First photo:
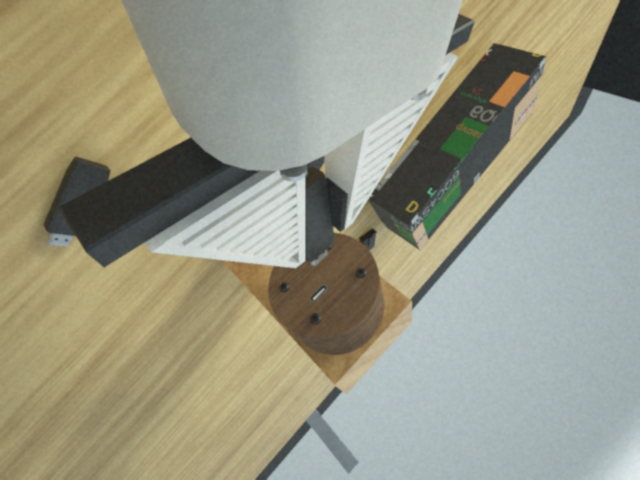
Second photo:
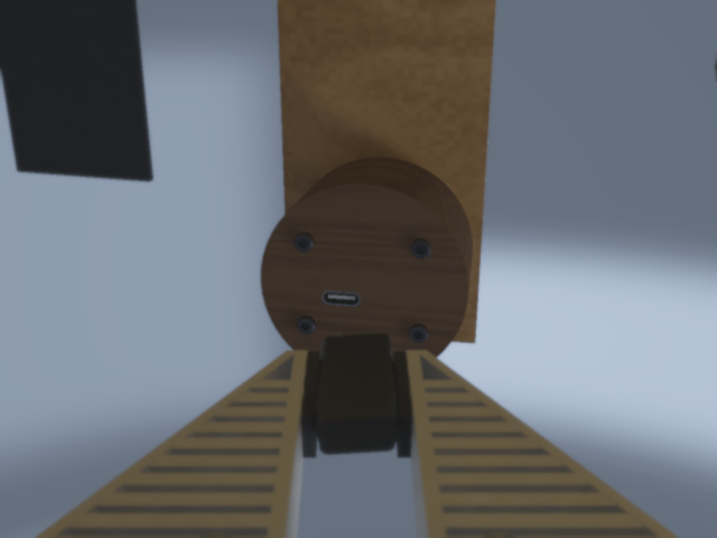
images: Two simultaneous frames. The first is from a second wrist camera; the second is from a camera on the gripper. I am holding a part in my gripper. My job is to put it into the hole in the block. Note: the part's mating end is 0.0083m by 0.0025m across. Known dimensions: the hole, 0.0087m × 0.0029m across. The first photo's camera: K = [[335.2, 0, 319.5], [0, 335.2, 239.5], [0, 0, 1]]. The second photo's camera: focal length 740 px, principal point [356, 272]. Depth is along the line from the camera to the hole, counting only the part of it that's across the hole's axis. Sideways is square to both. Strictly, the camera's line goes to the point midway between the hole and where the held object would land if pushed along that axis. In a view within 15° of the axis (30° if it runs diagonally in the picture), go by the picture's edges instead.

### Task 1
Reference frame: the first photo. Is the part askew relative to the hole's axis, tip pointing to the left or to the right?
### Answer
Left

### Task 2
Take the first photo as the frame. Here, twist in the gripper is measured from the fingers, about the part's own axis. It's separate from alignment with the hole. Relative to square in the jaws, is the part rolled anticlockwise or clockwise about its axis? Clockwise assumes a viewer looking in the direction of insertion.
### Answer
Anticlockwise

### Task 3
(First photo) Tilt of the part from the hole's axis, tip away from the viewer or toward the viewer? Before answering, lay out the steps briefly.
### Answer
Tip at [319, 258]
30 mm back along its center line: [308, 204]
If it were straight, that would be at [297, 215]
The difference has a component of 4.7 px away from the viewer
At about 2.45 px/mm, that's 4.7 / 2.45 = 1.9 mm
Its back end leans asin(1.9 / 30) = 4° that way, so its tip points toward the viewer
=> Toward

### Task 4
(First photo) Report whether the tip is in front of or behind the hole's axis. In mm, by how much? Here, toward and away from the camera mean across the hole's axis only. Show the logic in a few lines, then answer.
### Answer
The first photo: tip at [319, 258], hole at [318, 293]
The second photo: tip at [356, 335], hole at [341, 298]
Let g be the gap along the axis, d the offset away from the first photo's camera, and s the offset to the right in the first photo
s ≈ 7.1 mm
In the first photo it looks 11.2 mm out along the axis: 0.43 g + 0.9 d - 0.05 s = 11.2
In the second photo it looks 5.4 mm out along the axis: 0.42 g - 0.9 d - 0.15 s = 5.4
Solving: g = 21.2 mm, d = 2.7 mm
=> 2.7 mm behind

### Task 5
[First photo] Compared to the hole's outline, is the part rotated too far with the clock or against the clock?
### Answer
against

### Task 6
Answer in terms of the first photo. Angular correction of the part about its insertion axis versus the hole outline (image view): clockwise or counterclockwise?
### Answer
clockwise
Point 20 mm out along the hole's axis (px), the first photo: [306, 274]
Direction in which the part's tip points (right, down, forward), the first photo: [0.11, 0.62, 0.78]
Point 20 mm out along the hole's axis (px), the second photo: [323, 332]
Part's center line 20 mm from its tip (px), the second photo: [356, 379]
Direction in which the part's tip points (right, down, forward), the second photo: [0.00, -0.33, 0.94]
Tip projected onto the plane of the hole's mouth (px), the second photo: [372, 298]
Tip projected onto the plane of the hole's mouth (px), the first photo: [330, 280]
